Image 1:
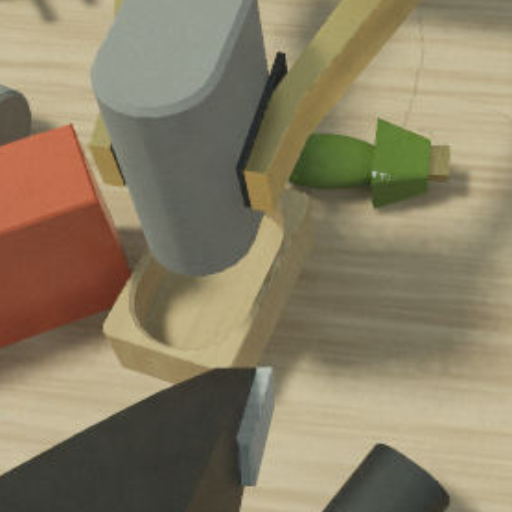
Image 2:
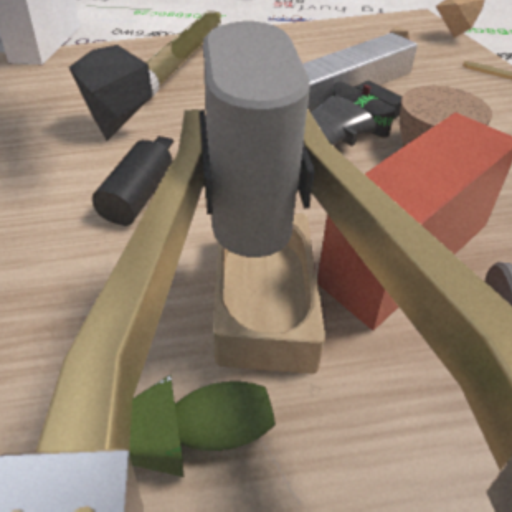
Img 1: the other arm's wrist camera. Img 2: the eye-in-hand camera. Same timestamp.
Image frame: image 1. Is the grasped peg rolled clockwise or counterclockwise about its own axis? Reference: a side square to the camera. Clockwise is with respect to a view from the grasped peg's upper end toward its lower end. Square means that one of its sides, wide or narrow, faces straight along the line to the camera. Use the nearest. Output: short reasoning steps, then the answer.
Across its lower end, its midline runs from (172, 190) to (262, 205)
Square to the camera, that would run from (170, 209) to (263, 187)
So it's rolled about 28° clockwise
Final answer: Clockwise
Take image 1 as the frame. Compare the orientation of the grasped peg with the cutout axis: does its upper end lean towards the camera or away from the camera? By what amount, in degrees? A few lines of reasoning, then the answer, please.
If it were straight, the grasped peg would be seen about 36° from end-on
It's seen about 38° from end-on
Its upper end leans 38 - 36 = 2° away from the camera, so its lower end points towards the camera
Final answer: Away, 2 deg
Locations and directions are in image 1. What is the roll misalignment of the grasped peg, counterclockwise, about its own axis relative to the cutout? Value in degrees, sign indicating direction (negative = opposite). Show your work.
Across its lower end, its midline runs from (172, 190) to (262, 205)
Matched to the cutout, that would run from (174, 186) to (260, 210)
So it's rolled about 7° counterclockwise
Final answer: 7
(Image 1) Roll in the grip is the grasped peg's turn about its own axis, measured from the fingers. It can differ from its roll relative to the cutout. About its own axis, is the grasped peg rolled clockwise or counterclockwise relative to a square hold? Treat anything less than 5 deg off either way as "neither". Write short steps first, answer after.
Across its lower end, its midline runs from (172, 190) to (262, 205)
Square in the fingers, that would run from (172, 190) to (262, 205)
So it's rolled about 0°
Final answer: neither
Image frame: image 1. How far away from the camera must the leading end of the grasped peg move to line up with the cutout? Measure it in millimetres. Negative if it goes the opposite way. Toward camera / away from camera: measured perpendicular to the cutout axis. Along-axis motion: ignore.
3.8
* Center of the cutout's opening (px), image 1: (210, 260)
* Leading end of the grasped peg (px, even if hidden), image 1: (217, 198)
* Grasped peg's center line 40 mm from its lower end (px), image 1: (183, 62)
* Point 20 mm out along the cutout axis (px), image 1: (195, 211)
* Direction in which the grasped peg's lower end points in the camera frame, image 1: [0.01, 0.57, 0.82]
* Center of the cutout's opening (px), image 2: (265, 266)
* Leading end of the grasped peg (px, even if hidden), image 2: (247, 203)
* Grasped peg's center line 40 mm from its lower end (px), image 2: (251, 89)
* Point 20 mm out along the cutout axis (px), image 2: (268, 222)
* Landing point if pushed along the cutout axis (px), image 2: (245, 265)
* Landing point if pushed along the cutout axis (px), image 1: (235, 267)
